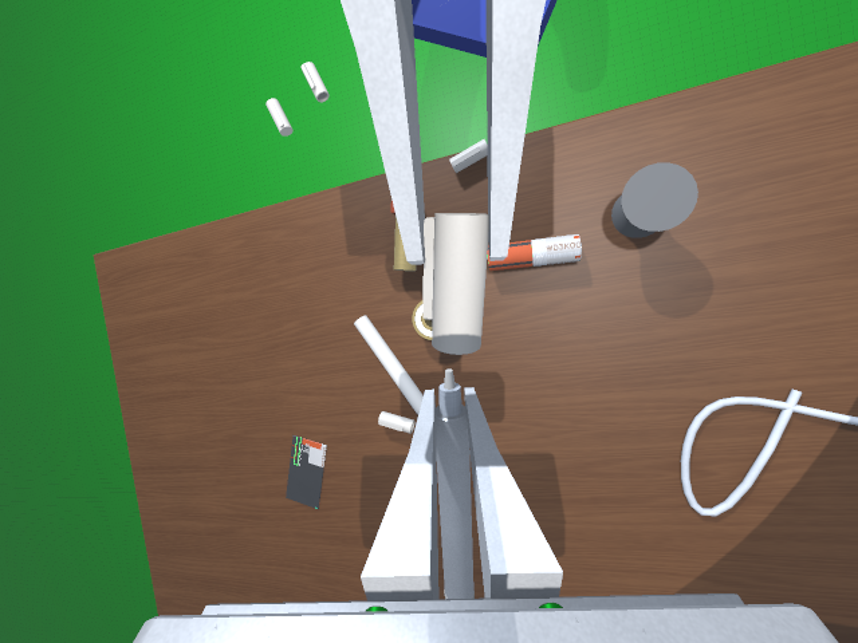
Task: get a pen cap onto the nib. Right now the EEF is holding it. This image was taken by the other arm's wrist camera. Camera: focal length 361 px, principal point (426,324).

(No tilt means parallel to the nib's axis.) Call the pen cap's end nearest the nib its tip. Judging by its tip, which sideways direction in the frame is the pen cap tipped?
Left
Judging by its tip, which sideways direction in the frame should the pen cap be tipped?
Right
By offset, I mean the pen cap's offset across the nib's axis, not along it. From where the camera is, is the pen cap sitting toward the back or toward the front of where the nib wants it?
front
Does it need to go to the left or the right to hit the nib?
left
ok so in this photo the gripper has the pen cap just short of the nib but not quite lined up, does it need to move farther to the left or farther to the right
farther to the left
